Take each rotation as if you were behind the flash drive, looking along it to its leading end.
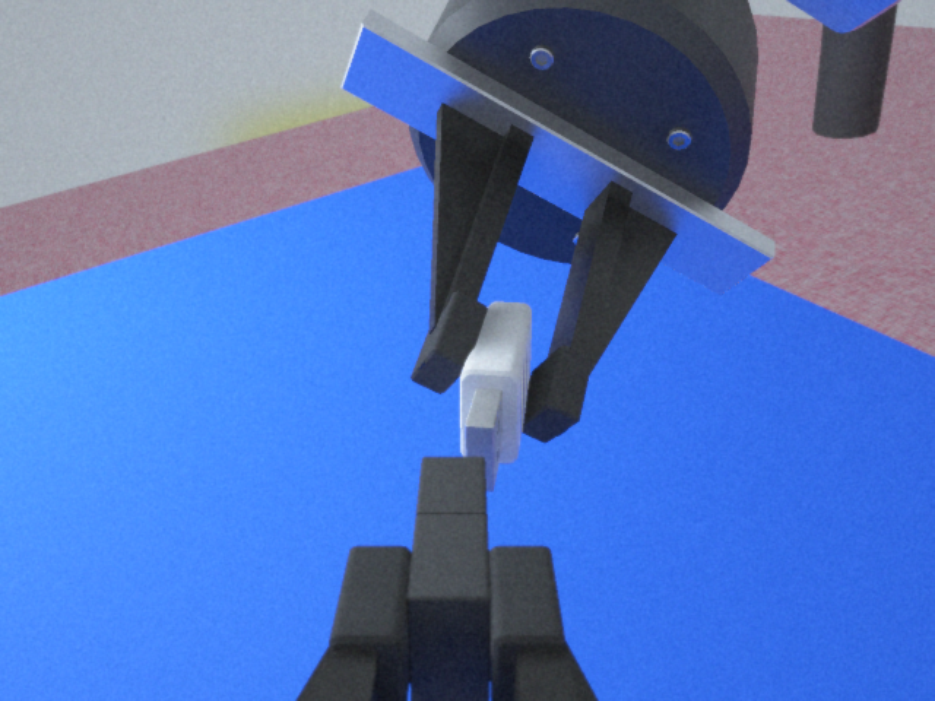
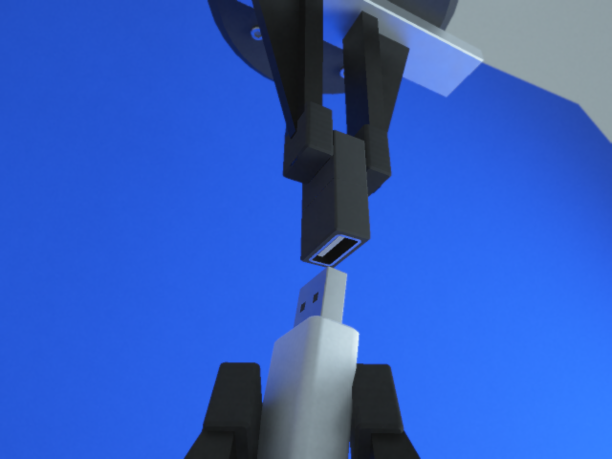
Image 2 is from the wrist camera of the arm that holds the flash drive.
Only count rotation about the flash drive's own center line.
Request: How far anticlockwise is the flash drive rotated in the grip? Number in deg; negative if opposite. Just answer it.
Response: -29
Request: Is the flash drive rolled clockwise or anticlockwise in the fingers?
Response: clockwise
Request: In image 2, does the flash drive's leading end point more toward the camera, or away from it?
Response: away
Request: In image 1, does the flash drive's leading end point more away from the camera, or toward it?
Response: toward
